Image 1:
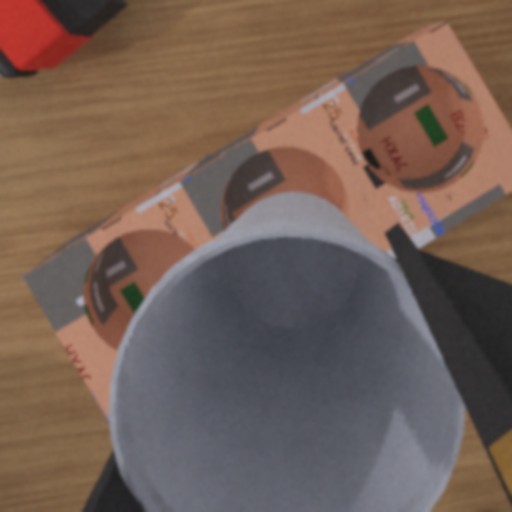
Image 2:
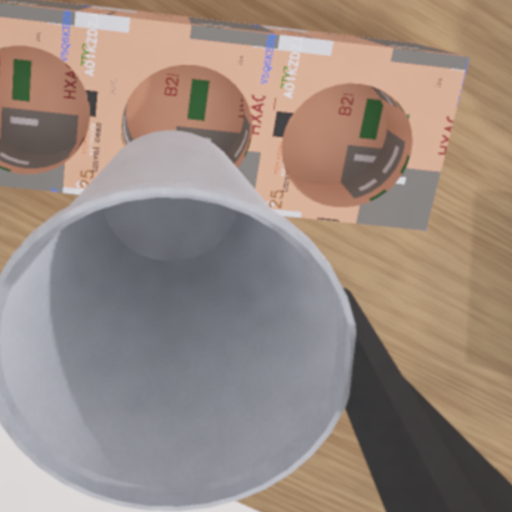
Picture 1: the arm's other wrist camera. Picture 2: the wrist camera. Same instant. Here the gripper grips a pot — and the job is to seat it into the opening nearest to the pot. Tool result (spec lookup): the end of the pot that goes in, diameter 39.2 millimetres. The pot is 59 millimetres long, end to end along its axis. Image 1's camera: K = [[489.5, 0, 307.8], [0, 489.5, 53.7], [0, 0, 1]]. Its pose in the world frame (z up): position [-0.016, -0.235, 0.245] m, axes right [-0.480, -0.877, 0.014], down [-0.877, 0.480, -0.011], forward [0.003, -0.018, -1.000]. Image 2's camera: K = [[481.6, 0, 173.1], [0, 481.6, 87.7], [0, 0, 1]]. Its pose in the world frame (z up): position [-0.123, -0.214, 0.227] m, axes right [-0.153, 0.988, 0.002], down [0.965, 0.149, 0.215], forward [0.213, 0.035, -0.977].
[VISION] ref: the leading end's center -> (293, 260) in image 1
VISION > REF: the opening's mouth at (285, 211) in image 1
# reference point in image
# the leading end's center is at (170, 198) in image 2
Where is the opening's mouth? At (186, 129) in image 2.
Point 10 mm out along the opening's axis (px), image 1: (284, 218)
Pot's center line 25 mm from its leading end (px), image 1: (291, 304)
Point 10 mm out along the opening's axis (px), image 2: (187, 137)
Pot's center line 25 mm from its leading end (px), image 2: (169, 247)
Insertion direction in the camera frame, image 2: [0.00, -0.22, 0.98]
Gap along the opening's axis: 60.3 mm
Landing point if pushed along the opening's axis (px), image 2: (171, 131)
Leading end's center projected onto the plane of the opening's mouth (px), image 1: (295, 200)
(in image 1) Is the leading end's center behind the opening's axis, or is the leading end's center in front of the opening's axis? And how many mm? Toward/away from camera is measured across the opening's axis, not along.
In front, 4.7 mm
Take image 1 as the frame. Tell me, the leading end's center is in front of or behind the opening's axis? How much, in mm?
In front, 4.7 mm
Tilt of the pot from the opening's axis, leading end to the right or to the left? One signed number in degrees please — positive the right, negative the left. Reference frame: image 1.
0
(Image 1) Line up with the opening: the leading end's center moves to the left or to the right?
Left
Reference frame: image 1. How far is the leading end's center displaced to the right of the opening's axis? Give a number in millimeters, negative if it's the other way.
3.9
